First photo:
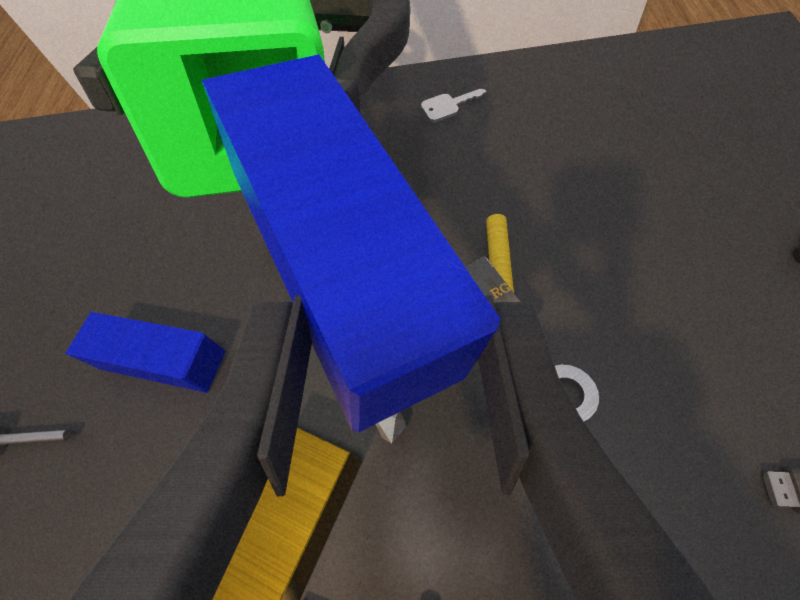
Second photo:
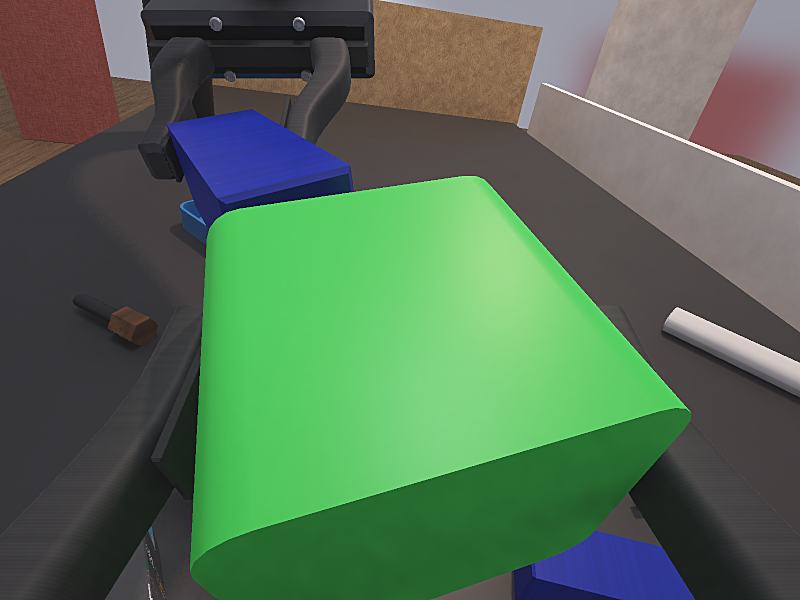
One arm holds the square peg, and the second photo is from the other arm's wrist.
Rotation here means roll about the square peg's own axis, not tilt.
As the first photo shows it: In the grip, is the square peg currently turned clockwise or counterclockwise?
clockwise

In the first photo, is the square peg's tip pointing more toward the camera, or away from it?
away

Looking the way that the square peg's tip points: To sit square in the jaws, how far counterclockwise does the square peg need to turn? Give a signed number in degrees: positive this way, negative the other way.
5

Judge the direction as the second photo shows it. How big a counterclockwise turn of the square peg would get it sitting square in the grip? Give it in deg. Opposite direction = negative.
-5

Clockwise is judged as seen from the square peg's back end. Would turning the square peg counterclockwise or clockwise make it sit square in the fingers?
counterclockwise
